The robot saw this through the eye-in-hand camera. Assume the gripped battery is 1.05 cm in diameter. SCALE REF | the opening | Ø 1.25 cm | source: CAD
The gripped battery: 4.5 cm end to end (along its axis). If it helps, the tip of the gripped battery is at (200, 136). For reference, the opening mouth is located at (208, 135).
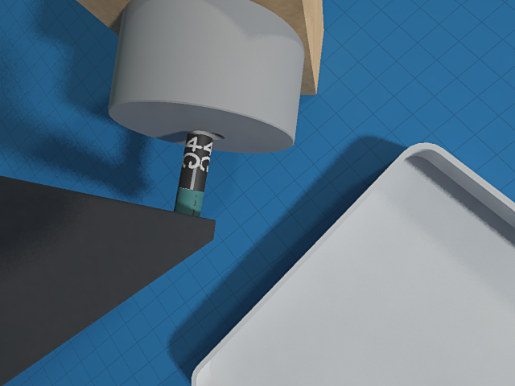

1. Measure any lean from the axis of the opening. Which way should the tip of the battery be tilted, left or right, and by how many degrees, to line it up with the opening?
Left, 2.1 degrees
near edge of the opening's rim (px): (208, 132)
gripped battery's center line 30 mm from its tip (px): (187, 209)
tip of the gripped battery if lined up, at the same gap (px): (207, 139)
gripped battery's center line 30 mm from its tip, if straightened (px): (190, 210)
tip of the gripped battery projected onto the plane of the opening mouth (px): (200, 132)
